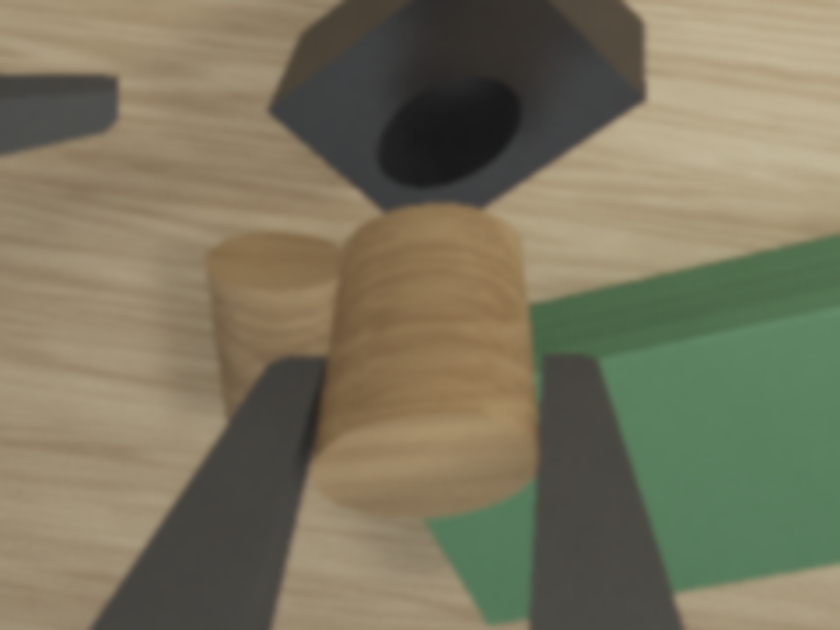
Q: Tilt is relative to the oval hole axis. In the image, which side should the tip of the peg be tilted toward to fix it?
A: Right
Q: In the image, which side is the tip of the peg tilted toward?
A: Left
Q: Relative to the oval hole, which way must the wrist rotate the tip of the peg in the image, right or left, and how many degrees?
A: Right, 6 degrees
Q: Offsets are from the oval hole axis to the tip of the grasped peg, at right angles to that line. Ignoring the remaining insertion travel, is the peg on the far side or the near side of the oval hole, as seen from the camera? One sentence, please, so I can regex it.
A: It is on the far side.
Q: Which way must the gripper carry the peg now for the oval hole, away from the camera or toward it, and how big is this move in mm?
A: Toward the camera, 7 mm.
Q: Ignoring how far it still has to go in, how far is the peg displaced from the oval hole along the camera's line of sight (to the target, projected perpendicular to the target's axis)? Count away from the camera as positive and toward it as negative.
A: +7 mm
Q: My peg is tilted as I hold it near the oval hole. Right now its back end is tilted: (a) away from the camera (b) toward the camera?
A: b
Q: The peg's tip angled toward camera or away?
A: away
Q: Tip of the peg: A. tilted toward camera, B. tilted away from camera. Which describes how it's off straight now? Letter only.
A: B
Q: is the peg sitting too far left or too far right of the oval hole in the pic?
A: too far right
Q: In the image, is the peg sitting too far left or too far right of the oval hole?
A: Right
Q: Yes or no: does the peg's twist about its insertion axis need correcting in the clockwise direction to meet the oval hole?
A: No
